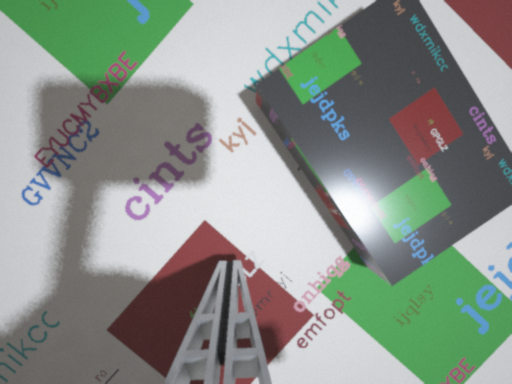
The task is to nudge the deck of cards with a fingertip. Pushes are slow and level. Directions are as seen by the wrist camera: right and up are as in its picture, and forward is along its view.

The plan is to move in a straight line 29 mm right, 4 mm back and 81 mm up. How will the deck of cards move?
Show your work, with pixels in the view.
The push goes from [230, 267] to [296, 83].
In the view, it goes mostly up.
The center of mass is at [384, 142]. Projected to the push's height, it's at [378, 144].
The push's line passes left of the center of mass.
Pushing up, left of the center of mass, turns it clockwise.
Answer: It slides, and turns clockwise by about 25° (seen from above).
